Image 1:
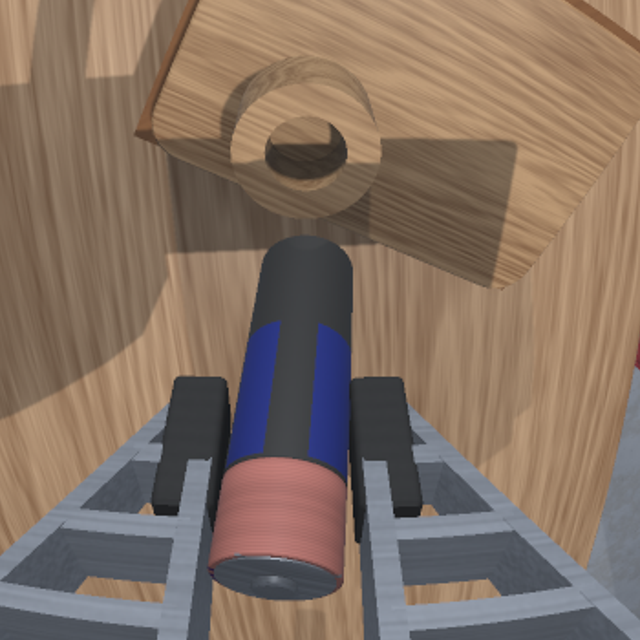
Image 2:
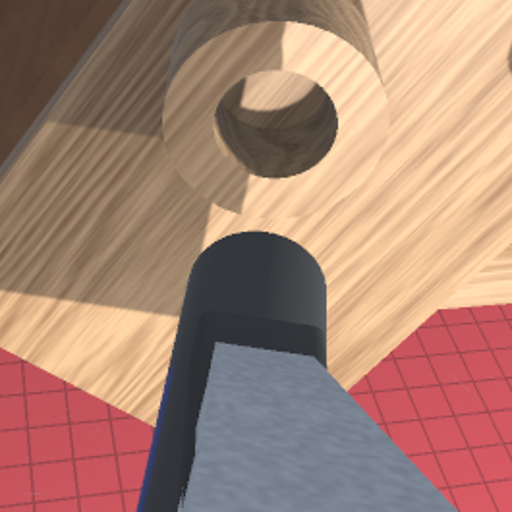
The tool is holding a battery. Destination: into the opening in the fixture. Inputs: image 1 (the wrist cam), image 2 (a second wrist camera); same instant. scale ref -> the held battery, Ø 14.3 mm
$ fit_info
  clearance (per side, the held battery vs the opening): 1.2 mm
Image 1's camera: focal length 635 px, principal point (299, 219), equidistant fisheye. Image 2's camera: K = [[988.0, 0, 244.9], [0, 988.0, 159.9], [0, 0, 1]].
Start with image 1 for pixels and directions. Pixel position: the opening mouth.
(306, 154)
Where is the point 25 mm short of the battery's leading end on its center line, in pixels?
(294, 398)
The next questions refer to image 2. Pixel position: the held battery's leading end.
(257, 288)
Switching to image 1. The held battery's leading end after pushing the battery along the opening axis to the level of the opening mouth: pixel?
(305, 167)
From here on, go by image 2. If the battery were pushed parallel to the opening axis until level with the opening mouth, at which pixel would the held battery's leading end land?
(254, 121)
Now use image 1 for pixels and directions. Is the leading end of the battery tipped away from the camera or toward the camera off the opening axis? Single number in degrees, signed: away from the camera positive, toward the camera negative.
-5
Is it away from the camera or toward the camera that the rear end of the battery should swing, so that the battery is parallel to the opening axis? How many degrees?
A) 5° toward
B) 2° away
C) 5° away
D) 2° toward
A
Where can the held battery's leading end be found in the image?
(307, 269)
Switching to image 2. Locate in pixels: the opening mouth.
(275, 126)
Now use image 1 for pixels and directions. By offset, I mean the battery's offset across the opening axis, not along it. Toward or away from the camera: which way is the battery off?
Away from the camera
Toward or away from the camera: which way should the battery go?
Toward the camera
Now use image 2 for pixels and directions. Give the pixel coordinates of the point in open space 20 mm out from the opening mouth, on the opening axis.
(280, 211)
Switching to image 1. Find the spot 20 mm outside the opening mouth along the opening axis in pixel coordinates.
(307, 204)
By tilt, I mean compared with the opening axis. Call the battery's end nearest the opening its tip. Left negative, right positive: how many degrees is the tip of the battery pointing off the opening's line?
4°
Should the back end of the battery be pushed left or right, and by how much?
Right, 4°
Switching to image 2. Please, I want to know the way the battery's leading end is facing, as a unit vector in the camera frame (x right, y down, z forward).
[0.07, -0.44, 0.89]
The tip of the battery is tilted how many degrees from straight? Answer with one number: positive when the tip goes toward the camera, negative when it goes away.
-5°
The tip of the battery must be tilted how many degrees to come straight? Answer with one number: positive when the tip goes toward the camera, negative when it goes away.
+5°
